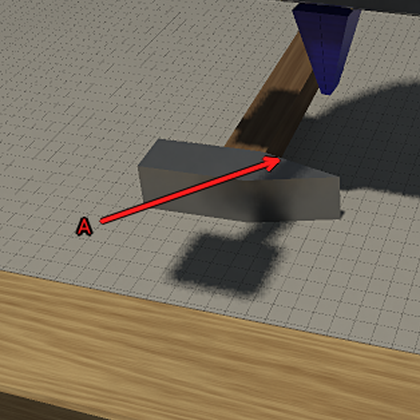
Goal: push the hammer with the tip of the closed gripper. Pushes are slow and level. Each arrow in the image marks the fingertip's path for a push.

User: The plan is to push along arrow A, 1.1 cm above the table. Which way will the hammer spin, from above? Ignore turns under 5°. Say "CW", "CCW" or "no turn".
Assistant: CW
